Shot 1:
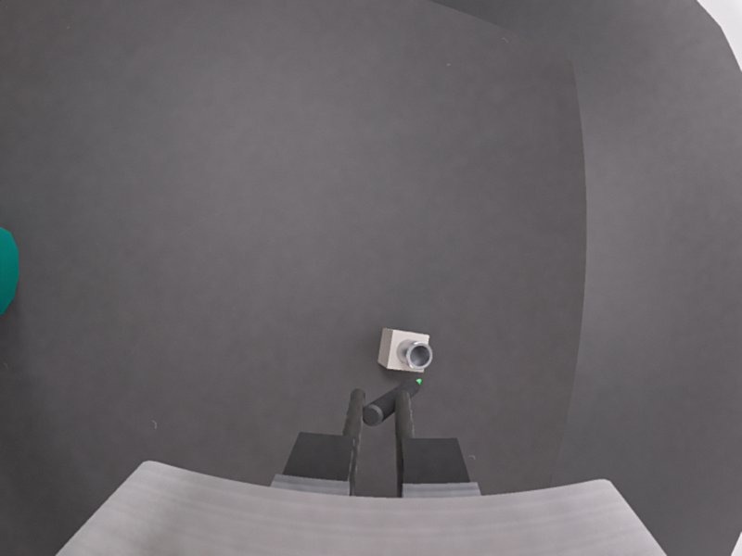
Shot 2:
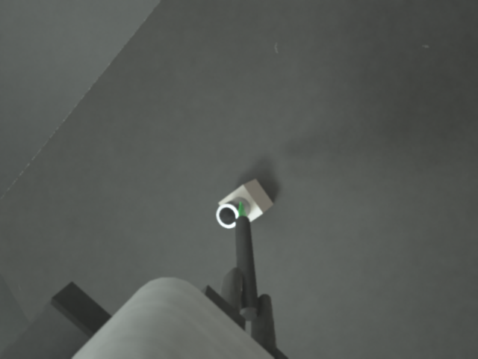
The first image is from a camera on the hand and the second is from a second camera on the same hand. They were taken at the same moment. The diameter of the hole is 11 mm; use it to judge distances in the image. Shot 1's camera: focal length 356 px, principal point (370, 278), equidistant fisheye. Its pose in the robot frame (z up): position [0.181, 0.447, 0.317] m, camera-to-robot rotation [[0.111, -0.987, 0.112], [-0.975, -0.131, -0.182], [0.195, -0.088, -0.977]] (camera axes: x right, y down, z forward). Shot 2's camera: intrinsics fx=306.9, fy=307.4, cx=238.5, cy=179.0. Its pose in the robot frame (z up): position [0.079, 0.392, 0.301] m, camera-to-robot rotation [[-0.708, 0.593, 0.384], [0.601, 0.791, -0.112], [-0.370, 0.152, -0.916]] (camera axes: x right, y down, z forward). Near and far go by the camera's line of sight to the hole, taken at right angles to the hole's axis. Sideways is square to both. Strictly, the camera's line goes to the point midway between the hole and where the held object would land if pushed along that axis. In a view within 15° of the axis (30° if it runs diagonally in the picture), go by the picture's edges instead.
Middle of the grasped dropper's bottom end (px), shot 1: (419, 380)
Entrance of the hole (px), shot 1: (419, 356)
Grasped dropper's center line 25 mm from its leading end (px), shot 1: (407, 390)
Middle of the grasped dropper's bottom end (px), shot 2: (241, 202)
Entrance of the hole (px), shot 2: (227, 216)
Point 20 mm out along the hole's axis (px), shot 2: (211, 226)
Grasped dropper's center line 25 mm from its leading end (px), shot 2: (243, 232)
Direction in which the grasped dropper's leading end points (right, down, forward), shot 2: [-0.04, -0.52, 0.85]
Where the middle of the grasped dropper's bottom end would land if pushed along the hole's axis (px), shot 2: (241, 202)
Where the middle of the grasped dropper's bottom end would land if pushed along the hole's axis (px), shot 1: (419, 380)

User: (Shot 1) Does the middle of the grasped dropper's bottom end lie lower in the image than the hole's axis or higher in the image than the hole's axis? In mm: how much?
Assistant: 11.5 mm lower

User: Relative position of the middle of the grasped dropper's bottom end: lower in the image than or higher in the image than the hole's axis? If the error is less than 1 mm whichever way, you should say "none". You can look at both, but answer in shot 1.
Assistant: Lower

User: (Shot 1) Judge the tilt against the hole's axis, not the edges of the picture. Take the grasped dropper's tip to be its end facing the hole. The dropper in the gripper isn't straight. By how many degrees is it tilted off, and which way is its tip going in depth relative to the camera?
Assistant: 30°, tip away from the camera

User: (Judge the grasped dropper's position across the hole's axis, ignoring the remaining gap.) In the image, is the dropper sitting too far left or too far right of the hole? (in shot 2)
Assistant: Right
